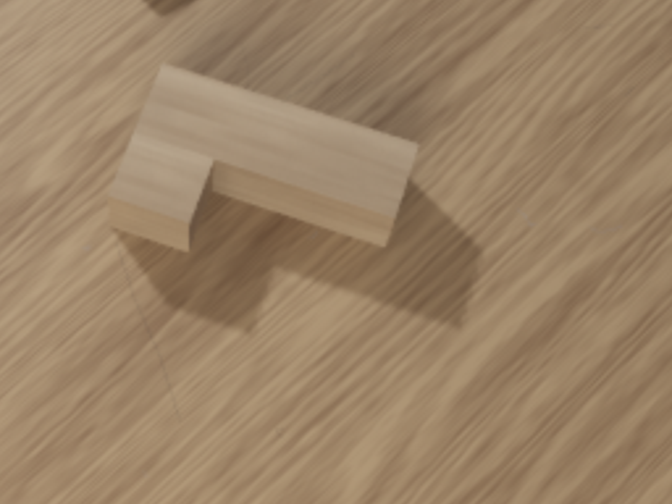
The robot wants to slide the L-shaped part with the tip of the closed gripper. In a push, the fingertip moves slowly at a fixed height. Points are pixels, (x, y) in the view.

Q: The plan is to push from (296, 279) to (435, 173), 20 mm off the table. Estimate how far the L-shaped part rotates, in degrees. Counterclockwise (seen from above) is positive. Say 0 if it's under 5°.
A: 26
